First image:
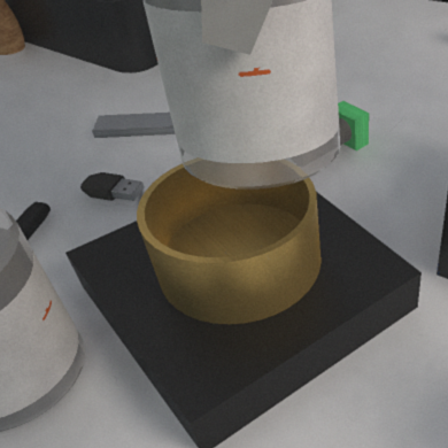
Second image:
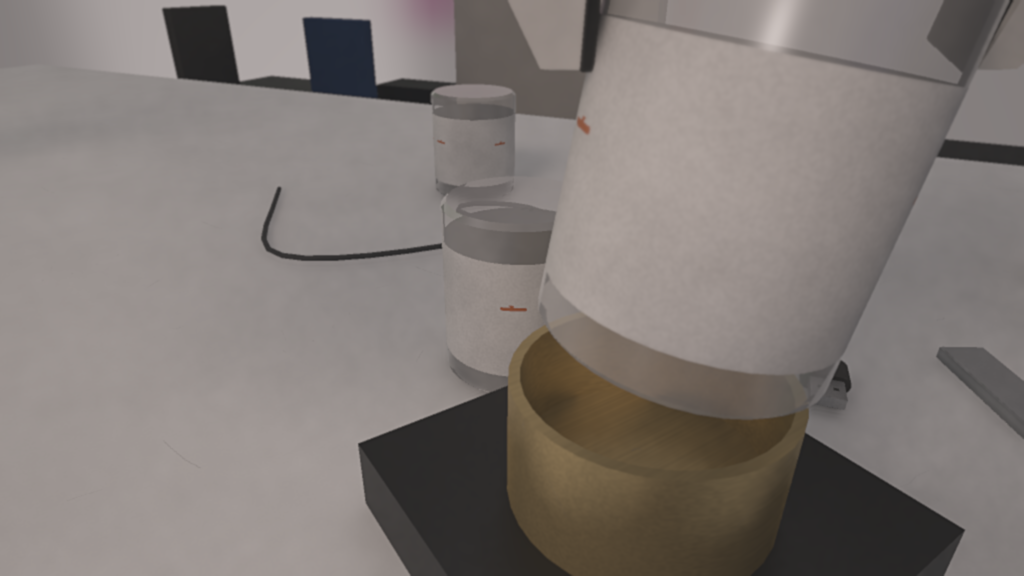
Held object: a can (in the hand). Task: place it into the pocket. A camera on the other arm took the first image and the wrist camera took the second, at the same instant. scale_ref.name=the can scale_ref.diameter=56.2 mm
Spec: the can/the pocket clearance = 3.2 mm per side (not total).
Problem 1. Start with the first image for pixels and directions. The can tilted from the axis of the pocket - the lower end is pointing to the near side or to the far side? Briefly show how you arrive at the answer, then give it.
Lower end at (263, 154)
30 mm back along its center line: (250, 70)
If it were straight, that would be at (251, 76)
The difference has a component of 7.1 px to the far side
At about 1.45 px/mm, that's 7.1 / 1.45 = 4.9 mm
Its top leans asin(4.9 / 30) = 9° that way, so its lower end points to the near side
So: near side
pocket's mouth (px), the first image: (228, 201)
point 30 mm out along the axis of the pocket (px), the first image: (214, 133)
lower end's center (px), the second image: (675, 335)
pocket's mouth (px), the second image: (652, 376)
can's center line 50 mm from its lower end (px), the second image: (761, 74)
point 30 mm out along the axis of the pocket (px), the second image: (668, 259)
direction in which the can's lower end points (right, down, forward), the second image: [-0.17, 0.89, 0.43]
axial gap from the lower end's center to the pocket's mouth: 20.7 mm
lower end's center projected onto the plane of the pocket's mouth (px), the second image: (663, 419)
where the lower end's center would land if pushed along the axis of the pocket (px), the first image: (269, 199)

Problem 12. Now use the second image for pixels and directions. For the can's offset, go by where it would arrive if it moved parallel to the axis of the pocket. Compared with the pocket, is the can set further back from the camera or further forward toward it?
Further forward

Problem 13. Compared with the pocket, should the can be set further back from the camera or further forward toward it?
Further back

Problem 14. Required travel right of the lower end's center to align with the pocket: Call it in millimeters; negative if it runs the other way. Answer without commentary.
-3.6

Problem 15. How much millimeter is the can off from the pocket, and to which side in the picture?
3.6 mm to the right
